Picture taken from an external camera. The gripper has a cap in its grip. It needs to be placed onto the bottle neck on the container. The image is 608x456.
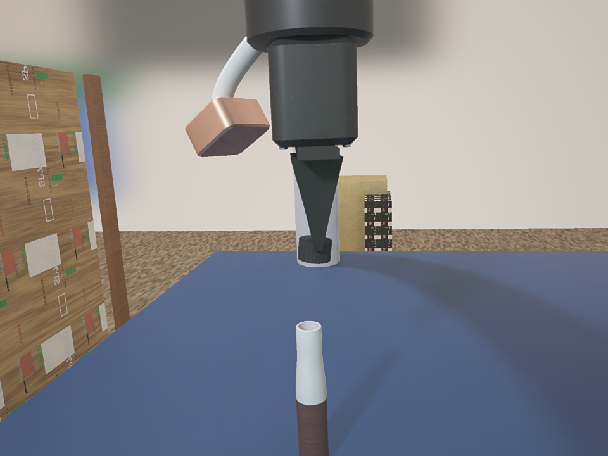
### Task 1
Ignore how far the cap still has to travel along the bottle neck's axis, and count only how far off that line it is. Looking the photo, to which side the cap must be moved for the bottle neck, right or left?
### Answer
Left

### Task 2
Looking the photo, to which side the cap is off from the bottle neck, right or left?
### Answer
Right

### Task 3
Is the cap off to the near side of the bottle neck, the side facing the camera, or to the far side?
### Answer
far

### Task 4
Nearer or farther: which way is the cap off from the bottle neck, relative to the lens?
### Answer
Farther

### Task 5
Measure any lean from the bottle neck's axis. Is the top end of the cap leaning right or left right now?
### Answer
Right

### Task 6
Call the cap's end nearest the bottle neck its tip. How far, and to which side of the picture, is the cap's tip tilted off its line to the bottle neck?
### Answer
7° to the left
